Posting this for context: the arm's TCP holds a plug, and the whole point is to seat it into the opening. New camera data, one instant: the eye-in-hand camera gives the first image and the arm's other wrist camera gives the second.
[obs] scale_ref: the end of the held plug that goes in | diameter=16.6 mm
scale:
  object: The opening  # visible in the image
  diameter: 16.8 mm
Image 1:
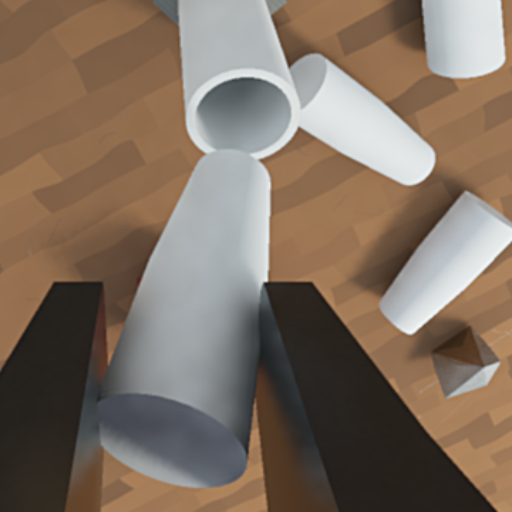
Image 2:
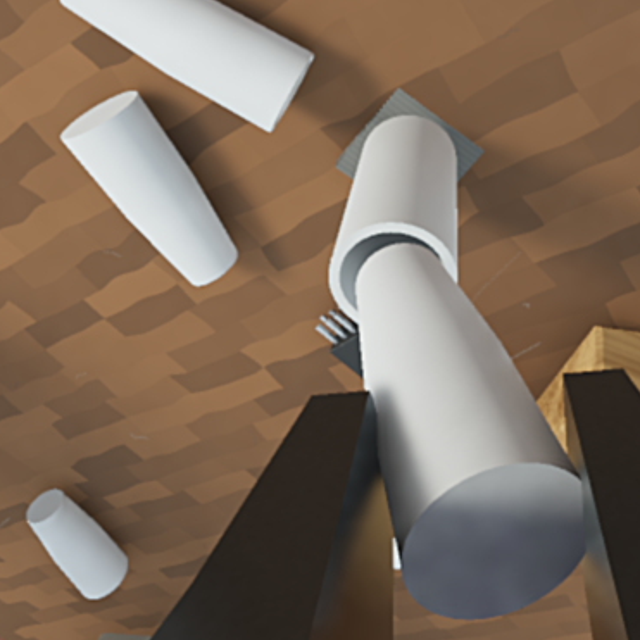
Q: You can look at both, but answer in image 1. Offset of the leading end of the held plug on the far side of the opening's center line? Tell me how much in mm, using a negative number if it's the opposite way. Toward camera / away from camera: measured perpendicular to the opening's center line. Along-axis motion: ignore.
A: 4.7
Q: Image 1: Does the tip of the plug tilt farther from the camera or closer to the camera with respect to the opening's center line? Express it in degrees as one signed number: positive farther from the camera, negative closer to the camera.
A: 3
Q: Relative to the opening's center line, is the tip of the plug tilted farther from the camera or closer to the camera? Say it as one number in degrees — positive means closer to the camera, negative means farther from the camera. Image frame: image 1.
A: -3
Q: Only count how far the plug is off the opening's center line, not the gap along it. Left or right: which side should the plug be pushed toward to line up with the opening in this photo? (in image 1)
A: right
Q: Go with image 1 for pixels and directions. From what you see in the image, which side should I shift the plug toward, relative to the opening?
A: The right
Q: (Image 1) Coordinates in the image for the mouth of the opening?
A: [243, 117]
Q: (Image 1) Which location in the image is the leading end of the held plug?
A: [231, 179]
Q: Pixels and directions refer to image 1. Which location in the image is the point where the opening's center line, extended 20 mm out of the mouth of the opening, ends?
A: [259, 197]
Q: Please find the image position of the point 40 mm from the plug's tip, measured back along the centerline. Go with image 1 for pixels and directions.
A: [174, 408]
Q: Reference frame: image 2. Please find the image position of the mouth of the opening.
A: [393, 279]
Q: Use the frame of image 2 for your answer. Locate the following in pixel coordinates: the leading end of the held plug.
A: [400, 283]
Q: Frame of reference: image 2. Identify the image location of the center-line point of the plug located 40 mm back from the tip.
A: [487, 508]
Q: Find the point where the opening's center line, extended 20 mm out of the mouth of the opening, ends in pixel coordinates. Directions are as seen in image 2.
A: [382, 363]
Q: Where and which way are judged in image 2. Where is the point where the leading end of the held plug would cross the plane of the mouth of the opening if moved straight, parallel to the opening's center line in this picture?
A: [405, 247]
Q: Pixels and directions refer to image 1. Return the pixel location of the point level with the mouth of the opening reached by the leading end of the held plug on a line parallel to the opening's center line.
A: [226, 142]
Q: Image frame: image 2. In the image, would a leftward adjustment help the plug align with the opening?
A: Yes
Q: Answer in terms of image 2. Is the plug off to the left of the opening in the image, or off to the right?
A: It's off to the right.
